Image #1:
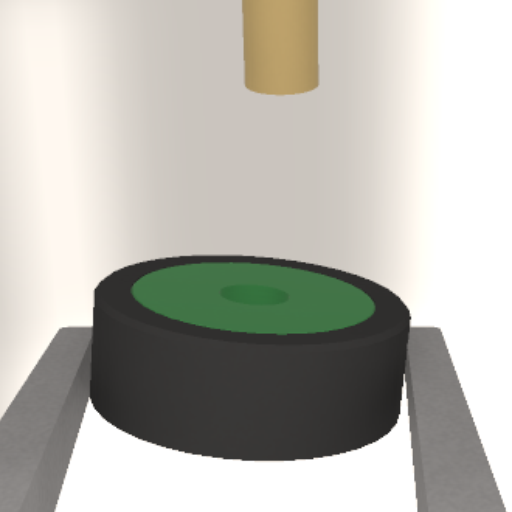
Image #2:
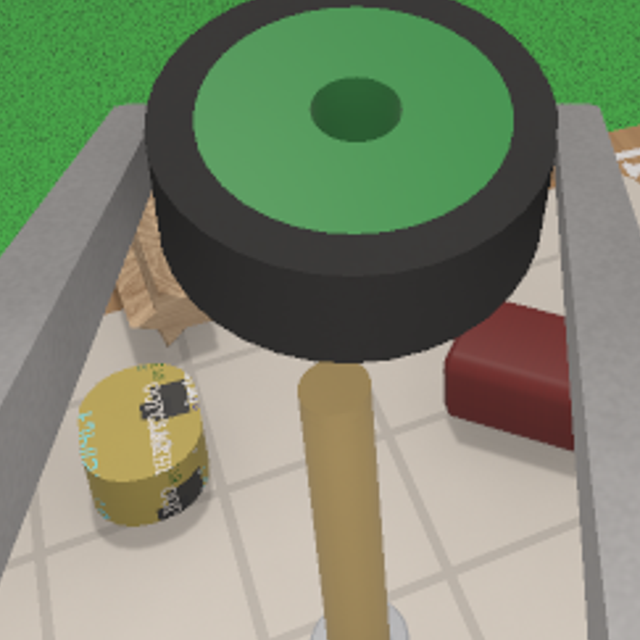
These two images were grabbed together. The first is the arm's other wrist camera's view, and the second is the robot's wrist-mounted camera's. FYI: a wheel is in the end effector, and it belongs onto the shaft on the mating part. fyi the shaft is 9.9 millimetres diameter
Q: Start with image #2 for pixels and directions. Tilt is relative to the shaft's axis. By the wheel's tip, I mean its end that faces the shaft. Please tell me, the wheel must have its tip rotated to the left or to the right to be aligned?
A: To the right.
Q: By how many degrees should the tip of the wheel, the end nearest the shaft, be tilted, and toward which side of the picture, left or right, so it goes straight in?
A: 3° to the right
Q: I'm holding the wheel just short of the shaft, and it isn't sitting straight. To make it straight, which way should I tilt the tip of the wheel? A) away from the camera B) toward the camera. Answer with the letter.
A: B
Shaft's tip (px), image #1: (281, 84)
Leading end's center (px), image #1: (254, 294)
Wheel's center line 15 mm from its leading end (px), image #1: (246, 390)
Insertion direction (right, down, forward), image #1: [0.00, -0.91, -0.42]
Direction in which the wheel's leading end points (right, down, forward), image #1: [0.09, -0.96, -0.25]
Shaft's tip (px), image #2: (334, 386)
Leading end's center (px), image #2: (354, 201)
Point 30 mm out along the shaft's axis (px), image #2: (317, 213)
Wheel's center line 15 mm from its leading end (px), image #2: (356, 114)
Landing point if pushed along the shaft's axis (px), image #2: (368, 385)
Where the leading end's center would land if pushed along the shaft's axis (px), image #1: (247, 84)
